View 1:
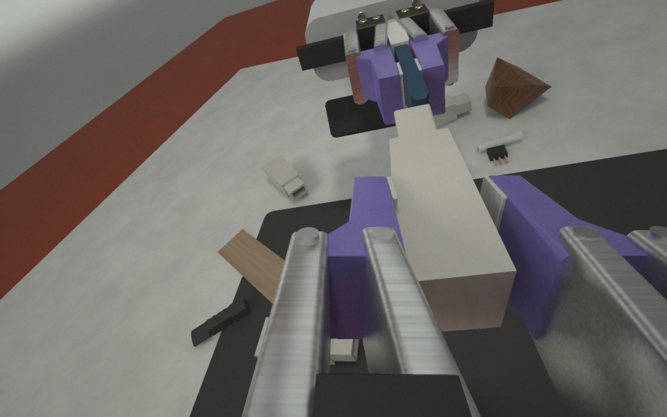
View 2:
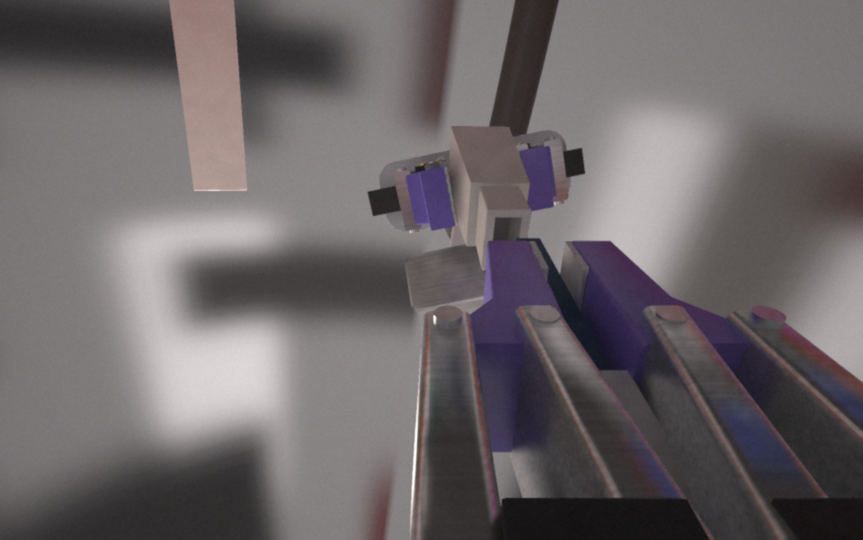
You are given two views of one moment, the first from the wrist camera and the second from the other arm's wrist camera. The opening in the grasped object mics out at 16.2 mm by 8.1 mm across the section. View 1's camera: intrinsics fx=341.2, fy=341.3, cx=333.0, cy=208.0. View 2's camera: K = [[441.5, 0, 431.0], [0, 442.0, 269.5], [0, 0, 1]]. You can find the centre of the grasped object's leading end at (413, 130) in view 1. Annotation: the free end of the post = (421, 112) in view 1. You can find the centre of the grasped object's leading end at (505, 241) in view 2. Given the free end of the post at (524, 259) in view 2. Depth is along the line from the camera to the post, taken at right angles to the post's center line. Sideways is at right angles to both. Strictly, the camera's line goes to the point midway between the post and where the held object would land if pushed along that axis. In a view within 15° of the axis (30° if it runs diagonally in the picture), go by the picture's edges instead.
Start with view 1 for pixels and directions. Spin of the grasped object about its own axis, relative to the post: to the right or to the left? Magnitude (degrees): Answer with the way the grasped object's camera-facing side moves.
1.2 degrees left
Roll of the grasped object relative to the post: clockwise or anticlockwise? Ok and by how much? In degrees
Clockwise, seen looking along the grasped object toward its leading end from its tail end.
1.2 degrees anticlockwise
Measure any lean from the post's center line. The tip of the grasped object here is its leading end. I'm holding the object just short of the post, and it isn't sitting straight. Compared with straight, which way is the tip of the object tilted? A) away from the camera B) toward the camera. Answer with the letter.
B
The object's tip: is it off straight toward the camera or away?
Toward, by 4.8°.
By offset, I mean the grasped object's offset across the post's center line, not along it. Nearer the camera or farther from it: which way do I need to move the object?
Nearer the camera.
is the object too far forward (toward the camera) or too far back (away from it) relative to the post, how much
too far back, 1.6 mm
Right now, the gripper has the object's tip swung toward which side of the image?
Right
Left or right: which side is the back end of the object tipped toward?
Left
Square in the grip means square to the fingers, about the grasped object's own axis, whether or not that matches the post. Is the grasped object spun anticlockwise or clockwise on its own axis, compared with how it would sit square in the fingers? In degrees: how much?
12.7 degrees anticlockwise
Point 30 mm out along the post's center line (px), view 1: (437, 155)
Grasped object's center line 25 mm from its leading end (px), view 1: (423, 173)
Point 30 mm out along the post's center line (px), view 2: (508, 222)
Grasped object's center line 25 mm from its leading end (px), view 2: (493, 207)
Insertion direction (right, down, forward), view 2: [0.00, 0.46, -0.89]
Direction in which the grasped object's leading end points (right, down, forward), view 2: [0.03, 0.54, -0.84]
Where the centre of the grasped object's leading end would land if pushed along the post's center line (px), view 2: (509, 251)
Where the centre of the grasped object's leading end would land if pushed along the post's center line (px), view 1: (410, 120)
